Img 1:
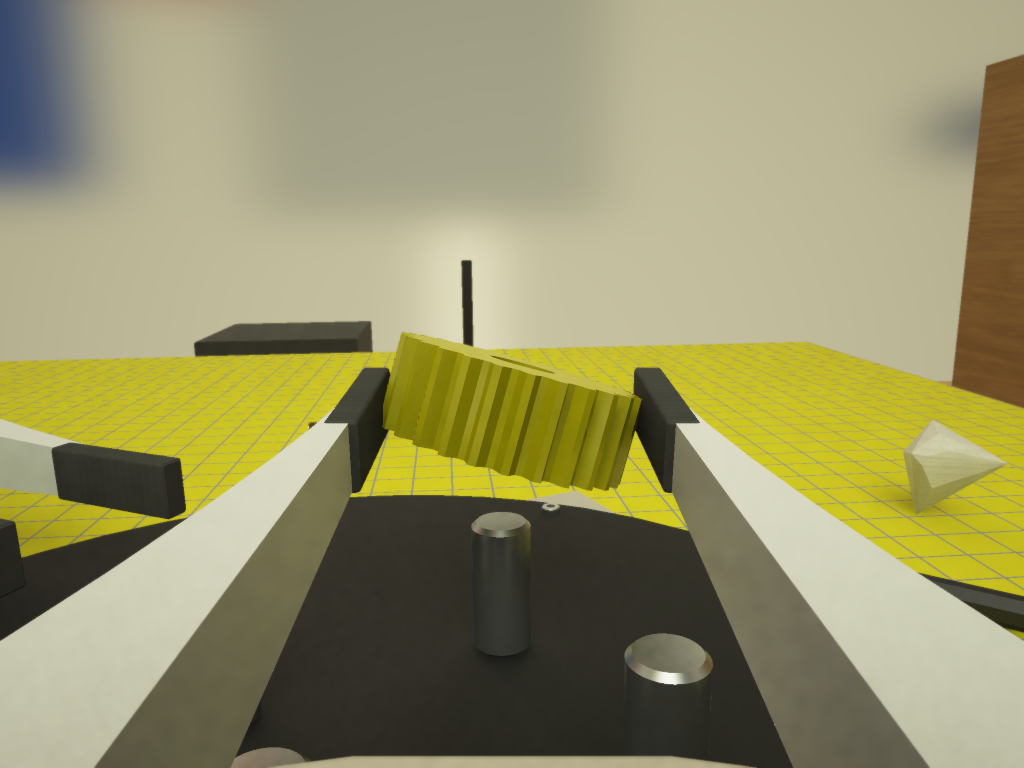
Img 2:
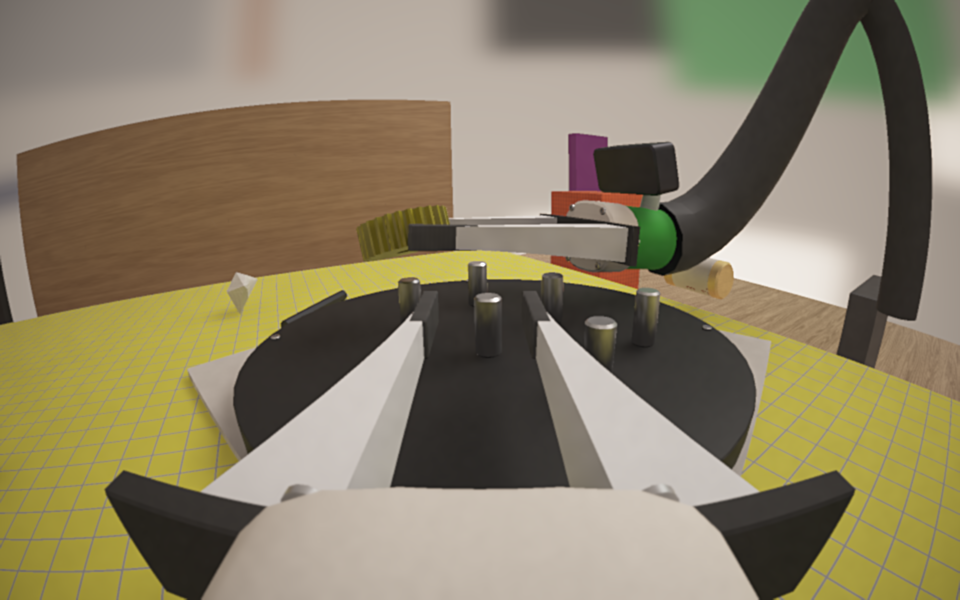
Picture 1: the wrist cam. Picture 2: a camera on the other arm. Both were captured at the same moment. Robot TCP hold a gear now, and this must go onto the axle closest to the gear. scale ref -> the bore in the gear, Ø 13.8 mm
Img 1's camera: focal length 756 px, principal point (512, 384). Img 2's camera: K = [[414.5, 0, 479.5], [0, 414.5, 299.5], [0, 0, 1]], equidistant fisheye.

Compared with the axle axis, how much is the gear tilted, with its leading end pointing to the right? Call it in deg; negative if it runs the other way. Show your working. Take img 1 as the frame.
Leading end at (499, 449)
10 mm back along its center line: (512, 402)
If it were straight, that would be at (499, 401)
The difference has a component of 13.4 px to the right
At about 4.89 px/mm, that's 13.4 / 4.89 = 2.7 mm
Its rear end leans asin(2.7 / 10) = 16° that way, so its leading end points to the left
Final answer: -16

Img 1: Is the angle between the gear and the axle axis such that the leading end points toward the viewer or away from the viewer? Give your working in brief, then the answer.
If it were straight, the gear would be seen about 74° from end-on
It's seen about 81° from end-on
Its rear end leans 81 - 74 = 7° away from the viewer, so its leading end points toward the viewer
Final answer: toward

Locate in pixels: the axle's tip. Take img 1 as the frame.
(500, 520)

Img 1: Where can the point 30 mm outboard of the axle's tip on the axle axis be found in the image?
(498, 382)

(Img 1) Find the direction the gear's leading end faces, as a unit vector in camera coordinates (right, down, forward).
[-0.26, 0.96, 0.08]

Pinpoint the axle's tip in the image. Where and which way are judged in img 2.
(408, 279)

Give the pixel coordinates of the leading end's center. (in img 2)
(408, 250)

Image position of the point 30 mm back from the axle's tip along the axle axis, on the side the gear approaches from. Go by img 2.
(405, 225)

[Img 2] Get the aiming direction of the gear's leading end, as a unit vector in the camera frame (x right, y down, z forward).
[0.23, 0.97, 0.07]

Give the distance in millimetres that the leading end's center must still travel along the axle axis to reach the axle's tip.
16.1 mm

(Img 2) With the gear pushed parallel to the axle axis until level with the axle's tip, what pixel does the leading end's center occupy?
(410, 279)

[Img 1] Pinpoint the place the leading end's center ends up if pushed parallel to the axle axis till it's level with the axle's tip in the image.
(500, 522)
